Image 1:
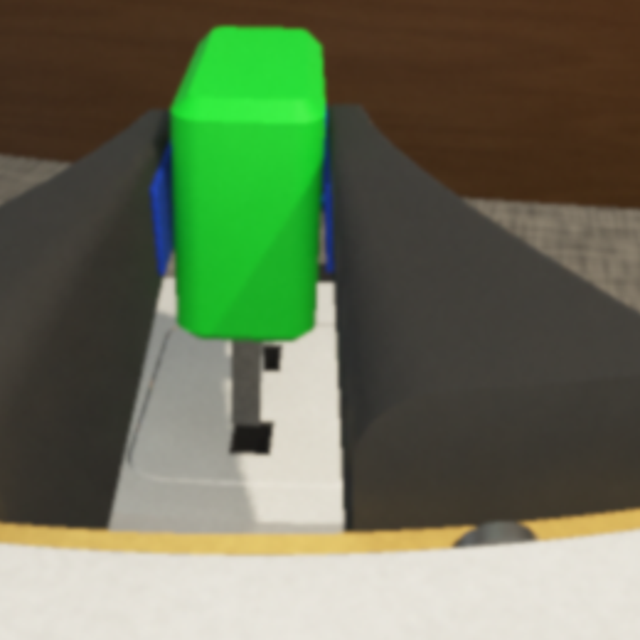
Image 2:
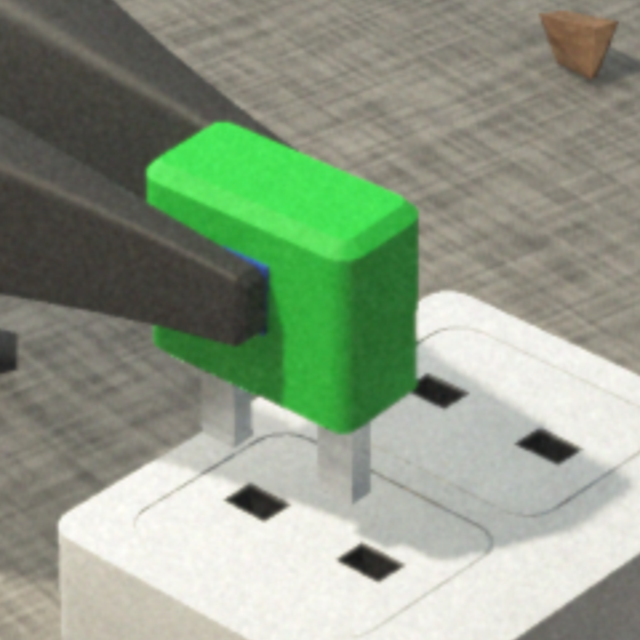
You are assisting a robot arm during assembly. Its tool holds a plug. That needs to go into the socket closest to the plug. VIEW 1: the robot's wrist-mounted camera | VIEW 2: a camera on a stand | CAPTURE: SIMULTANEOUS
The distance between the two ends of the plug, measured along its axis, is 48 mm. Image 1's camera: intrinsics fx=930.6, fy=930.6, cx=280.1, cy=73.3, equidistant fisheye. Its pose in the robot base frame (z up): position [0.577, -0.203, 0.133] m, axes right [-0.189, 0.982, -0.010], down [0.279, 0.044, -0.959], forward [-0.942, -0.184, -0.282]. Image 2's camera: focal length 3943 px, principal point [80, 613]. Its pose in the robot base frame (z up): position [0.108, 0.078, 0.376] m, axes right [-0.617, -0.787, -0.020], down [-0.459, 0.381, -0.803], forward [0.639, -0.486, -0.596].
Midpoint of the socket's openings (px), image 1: [258, 394]
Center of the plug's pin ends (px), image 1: [251, 370]
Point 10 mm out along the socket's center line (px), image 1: [256, 343]
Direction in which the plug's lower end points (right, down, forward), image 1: [-0.02, 0.96, 0.28]
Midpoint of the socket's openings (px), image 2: [313, 532]
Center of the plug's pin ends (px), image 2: [285, 464]
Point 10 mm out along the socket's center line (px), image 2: [314, 475]
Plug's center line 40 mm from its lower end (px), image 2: [282, 230]
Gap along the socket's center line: 8.9 mm
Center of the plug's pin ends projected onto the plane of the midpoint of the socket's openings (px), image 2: [284, 515]
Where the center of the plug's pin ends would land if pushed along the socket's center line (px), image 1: [252, 416]
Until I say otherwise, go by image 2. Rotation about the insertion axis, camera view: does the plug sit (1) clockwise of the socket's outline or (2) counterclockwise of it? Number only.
2
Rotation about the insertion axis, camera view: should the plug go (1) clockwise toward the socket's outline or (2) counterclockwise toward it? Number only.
1
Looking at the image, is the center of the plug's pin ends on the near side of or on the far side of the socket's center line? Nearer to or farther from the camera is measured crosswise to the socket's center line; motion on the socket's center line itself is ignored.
Far side
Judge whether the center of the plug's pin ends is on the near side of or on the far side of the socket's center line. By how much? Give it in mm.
Far side, 4.2 mm
